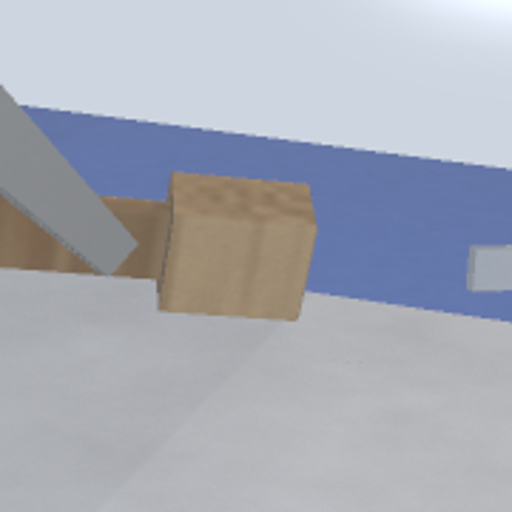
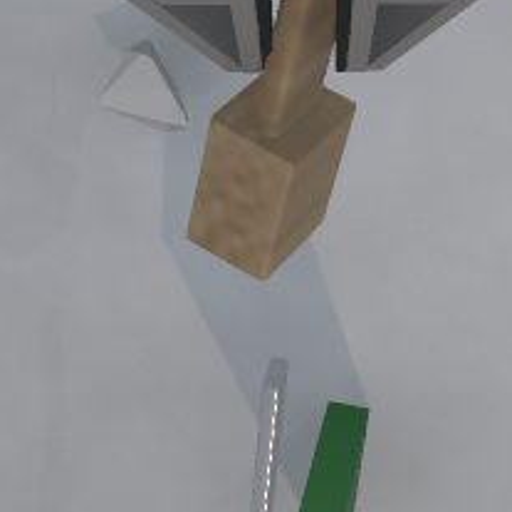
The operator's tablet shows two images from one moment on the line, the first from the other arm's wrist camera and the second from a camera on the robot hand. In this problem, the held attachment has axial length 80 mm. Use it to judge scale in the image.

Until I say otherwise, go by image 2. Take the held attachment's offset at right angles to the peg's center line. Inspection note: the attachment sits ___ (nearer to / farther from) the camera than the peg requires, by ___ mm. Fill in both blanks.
Nearer to, 3.2 mm

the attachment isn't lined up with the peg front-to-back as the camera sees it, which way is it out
forward, toward the camera

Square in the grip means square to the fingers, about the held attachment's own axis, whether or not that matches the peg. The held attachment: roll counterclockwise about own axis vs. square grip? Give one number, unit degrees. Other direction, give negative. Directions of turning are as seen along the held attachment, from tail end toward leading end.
-31

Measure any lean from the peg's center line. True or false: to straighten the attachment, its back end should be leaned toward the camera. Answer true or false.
false

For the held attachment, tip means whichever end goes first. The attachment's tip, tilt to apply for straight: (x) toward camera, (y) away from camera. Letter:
x

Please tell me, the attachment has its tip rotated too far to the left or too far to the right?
Too far to the left.

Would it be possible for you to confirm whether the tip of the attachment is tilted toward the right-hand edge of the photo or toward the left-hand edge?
It is tilted toward the left-hand edge.

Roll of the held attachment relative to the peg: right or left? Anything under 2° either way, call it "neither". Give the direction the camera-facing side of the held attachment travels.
Left

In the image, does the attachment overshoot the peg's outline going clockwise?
Yes.

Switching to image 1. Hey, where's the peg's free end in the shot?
(471,268)

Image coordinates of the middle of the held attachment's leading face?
(303,252)

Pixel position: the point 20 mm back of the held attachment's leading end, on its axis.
(142,239)

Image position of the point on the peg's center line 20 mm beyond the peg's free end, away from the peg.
(326,272)

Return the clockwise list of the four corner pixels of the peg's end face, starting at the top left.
(469,245), (476,250), (472,292), (465,287)

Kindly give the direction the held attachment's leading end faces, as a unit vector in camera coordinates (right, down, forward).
[0.97, 0.11, 0.23]

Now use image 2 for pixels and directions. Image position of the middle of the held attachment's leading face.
(255,229)

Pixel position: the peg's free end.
(275,372)

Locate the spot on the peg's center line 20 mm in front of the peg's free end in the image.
(288,245)

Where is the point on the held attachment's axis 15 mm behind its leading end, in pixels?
(281,127)

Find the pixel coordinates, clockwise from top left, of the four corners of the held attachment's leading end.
(182,239), (248,178), (325,220), (263,285)

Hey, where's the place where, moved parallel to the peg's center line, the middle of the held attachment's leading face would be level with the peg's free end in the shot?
(242,387)

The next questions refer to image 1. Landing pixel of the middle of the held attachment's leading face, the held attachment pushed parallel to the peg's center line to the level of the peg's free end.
(483,248)

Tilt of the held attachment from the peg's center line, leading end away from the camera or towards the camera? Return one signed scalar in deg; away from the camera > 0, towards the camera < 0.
-6

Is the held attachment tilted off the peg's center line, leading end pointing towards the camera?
Yes

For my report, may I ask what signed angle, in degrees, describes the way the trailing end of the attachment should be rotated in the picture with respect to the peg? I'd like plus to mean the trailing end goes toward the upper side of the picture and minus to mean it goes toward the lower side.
-6°

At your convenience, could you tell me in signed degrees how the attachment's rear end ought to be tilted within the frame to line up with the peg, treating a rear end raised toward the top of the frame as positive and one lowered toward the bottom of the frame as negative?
-6°
